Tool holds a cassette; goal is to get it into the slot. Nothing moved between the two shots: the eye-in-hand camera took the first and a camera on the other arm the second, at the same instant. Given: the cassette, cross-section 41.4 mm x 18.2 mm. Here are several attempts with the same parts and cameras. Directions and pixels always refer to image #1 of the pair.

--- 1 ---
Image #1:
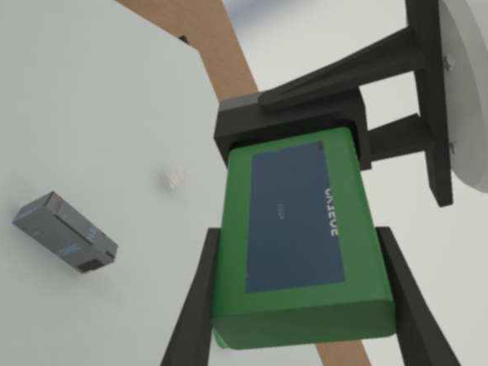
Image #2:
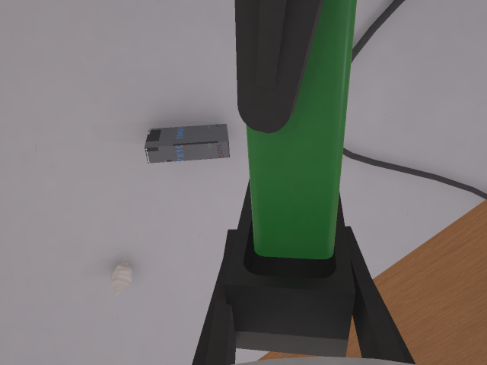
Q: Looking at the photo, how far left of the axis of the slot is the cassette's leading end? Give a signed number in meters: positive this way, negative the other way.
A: 0.001
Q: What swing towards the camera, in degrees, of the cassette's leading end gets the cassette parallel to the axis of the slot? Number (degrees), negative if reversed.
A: 0
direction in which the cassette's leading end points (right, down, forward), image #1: [0.04, -0.68, 0.73]

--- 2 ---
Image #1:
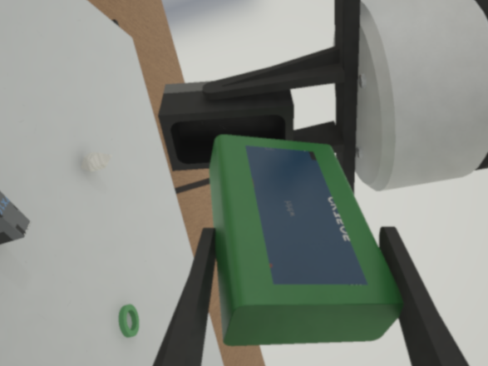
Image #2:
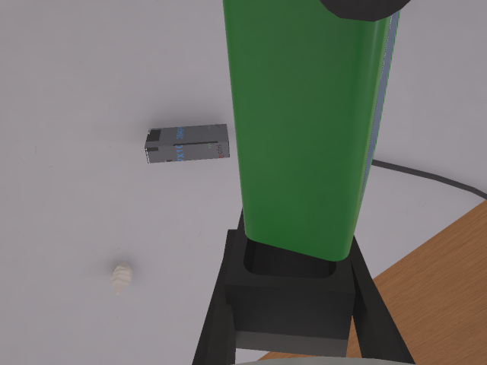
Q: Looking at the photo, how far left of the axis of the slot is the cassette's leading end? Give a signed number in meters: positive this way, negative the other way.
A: -0.015
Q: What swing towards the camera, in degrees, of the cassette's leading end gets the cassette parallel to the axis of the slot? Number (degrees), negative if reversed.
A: 0
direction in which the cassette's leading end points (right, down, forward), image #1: [-0.13, -0.66, 0.74]

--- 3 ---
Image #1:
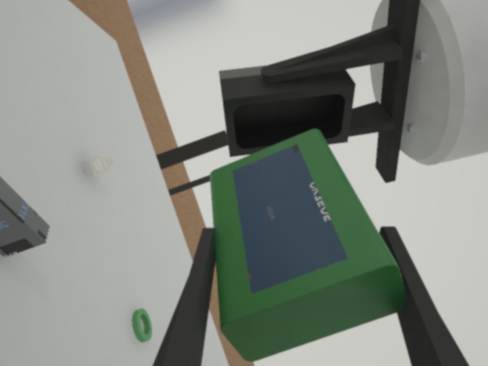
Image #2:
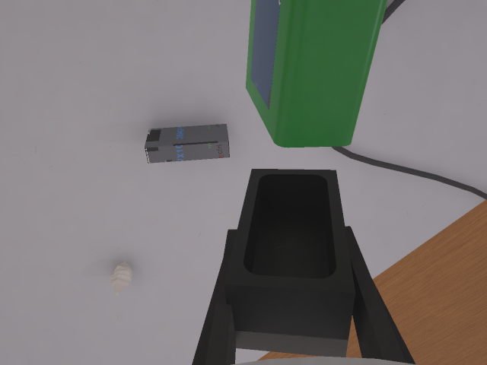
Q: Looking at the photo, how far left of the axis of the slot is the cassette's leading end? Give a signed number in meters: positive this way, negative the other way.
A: 0.012
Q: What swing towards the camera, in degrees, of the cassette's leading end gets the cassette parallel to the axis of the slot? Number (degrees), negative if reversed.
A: 7
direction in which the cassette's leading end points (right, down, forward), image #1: [-0.12, -0.56, 0.82]

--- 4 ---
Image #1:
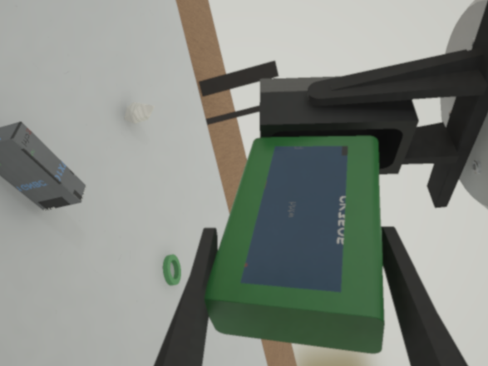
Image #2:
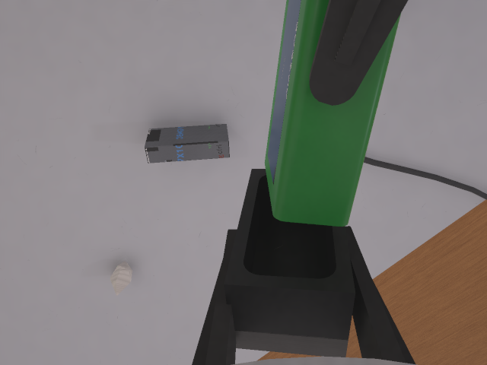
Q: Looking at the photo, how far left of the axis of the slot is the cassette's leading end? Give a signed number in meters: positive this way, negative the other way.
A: 0.007
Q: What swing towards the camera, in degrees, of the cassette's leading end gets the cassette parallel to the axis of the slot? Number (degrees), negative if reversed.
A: 10
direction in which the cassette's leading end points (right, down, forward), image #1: [0.21, -0.69, 0.70]

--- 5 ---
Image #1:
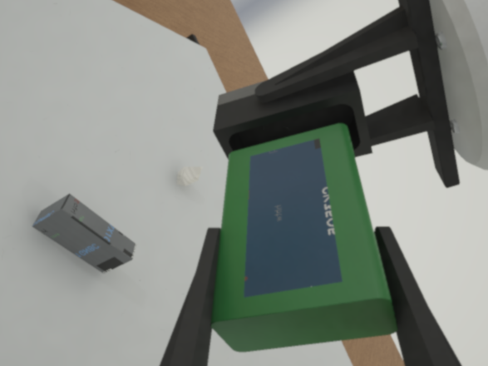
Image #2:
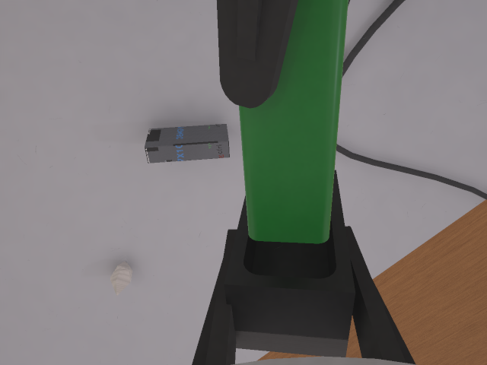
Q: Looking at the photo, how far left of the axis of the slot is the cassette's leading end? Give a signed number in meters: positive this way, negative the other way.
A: 0.001
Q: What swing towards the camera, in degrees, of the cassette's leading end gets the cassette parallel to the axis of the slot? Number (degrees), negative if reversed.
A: 0
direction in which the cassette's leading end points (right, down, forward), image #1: [0.03, -0.69, 0.72]

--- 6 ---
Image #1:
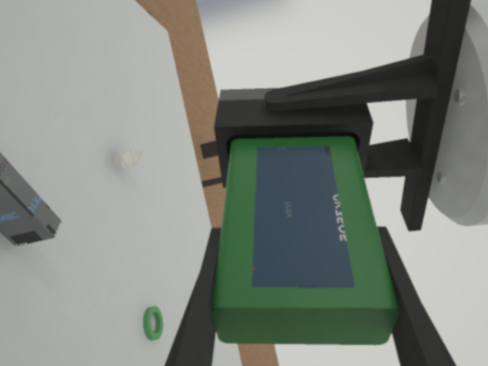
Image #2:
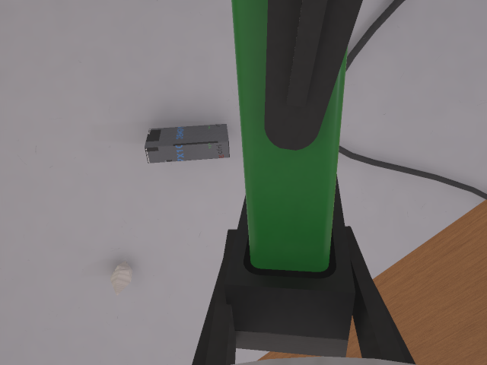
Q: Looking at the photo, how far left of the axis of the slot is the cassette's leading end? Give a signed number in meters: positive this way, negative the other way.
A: 0.000
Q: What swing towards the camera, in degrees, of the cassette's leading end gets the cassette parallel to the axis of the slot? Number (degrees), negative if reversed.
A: 0
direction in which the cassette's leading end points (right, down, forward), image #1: [0.04, -0.68, 0.73]
